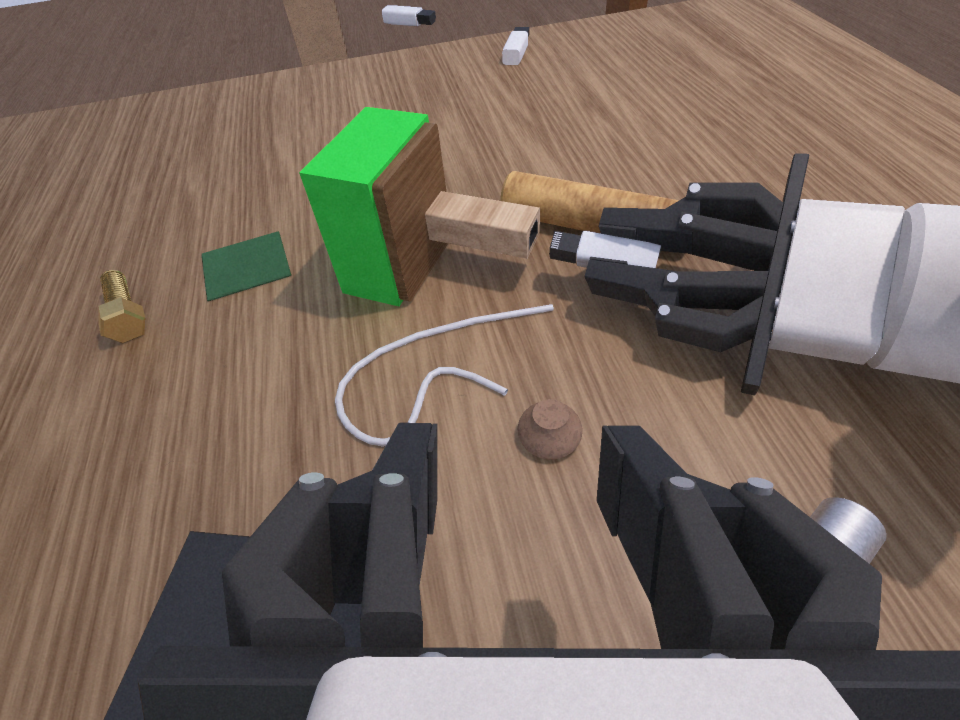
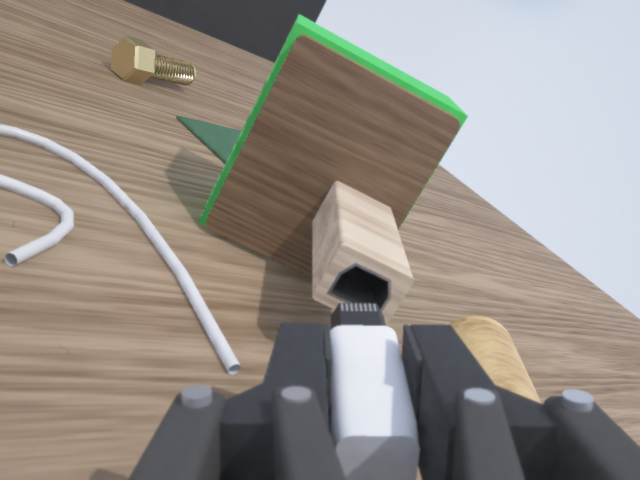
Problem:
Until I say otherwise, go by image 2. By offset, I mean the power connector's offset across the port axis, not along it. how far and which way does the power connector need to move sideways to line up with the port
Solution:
2.5 mm right

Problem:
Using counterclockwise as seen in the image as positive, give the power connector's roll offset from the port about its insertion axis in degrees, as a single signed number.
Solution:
26.6

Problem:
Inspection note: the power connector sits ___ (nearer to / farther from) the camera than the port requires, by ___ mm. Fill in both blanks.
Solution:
Farther from, 2.8 mm

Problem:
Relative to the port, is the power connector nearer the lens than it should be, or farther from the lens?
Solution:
Farther
